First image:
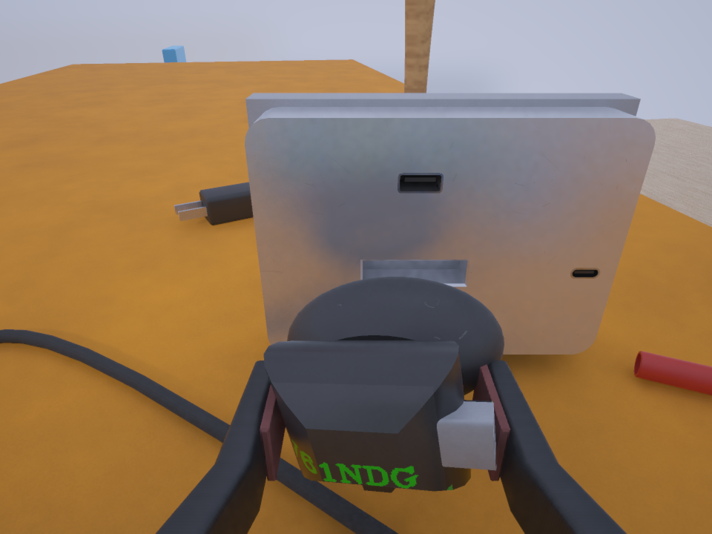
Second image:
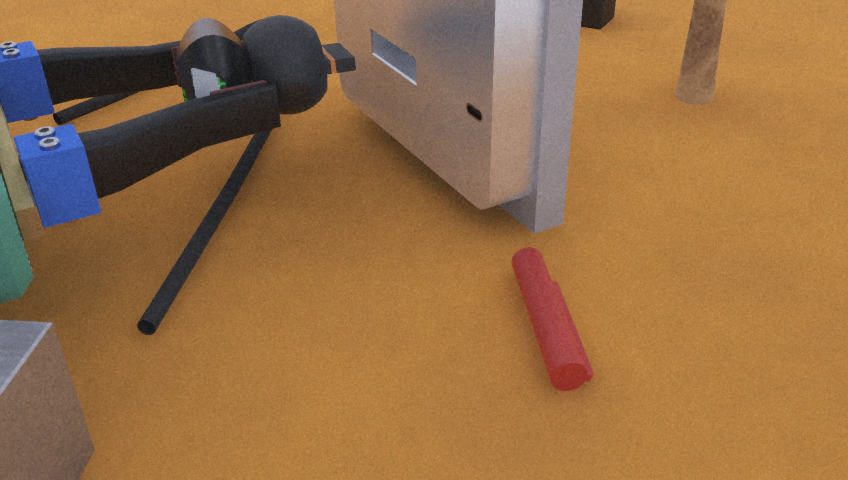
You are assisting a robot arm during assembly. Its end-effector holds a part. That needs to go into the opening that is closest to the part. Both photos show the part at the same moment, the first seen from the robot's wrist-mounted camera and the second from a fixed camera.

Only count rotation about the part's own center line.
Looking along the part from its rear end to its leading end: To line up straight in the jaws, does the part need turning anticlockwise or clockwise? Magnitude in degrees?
10° clockwise

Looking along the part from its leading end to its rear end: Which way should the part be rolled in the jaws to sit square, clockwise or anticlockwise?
Anticlockwise

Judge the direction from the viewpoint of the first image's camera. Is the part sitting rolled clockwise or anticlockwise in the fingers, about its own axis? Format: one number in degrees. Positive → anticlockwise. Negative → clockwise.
10
